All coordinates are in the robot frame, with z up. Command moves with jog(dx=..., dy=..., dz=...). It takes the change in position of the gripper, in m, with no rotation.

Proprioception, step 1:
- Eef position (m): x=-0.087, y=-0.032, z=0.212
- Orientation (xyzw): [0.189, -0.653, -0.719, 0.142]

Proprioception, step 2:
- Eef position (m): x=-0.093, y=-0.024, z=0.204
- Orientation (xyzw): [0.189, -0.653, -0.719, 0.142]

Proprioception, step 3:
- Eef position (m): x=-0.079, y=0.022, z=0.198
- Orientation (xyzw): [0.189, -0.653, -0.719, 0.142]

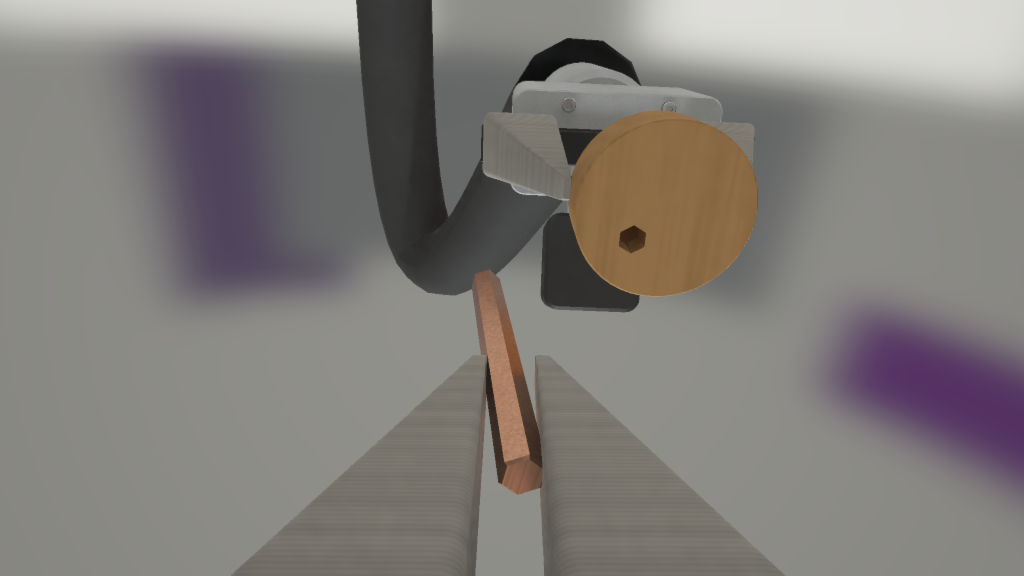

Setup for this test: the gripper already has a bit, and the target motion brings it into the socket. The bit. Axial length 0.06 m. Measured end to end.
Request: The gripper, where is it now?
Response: x=-0.079, y=0.022, z=0.198

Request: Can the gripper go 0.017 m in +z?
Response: jog(dx=0.000, dy=0.000, dz=0.017)
